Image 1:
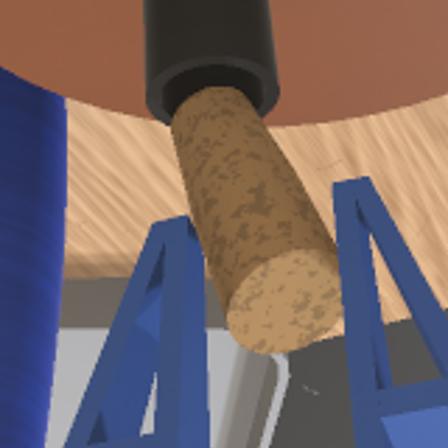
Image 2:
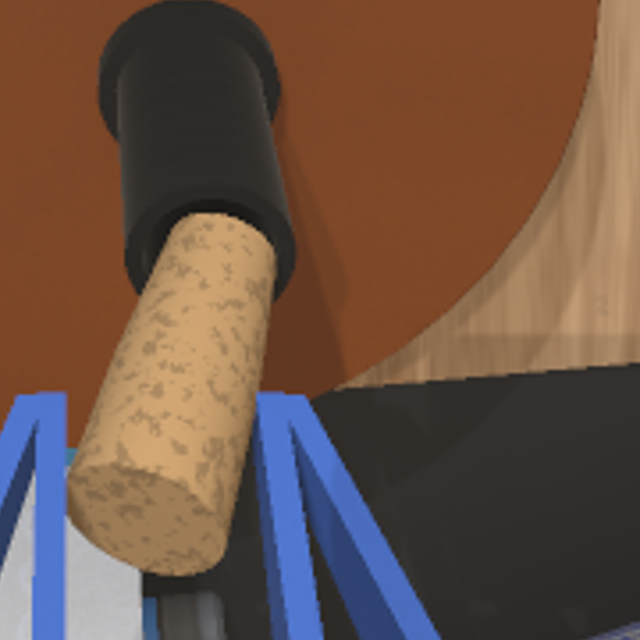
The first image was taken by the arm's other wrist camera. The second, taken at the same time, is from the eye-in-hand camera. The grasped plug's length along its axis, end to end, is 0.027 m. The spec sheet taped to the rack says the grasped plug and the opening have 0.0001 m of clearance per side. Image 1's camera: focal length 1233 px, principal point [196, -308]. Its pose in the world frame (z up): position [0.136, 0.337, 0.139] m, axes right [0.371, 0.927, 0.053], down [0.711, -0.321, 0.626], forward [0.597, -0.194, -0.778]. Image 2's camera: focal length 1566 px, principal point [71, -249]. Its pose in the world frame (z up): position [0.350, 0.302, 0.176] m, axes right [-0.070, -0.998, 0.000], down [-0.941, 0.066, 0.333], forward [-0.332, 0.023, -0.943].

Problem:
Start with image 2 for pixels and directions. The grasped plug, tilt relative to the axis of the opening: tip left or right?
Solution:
right

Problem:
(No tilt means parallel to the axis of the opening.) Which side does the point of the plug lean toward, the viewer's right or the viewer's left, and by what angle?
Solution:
The viewer's right, 19.5°

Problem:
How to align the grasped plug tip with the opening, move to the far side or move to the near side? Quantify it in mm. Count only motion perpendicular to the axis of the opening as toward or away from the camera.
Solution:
1.8 mm to the far side

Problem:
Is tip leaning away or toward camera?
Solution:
toward
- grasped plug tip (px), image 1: [211, 121]
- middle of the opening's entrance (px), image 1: [212, 96]
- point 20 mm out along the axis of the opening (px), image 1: [224, 264]
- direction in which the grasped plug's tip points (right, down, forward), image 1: [-0.28, -0.34, 0.90]
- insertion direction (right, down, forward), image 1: [-0.05, -0.63, 0.78]
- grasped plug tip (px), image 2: [222, 252]
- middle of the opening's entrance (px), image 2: [210, 256]
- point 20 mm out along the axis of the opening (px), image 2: [231, 416]
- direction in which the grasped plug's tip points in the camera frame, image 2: [0.31, -0.51, 0.81]
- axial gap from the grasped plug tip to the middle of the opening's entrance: 2.0 mm
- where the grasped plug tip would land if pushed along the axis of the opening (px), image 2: [220, 239]
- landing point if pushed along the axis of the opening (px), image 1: [210, 106]

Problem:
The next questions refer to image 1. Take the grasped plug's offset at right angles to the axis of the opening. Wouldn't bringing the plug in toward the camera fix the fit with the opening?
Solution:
Yes

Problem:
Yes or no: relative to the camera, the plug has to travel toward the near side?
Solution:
Yes
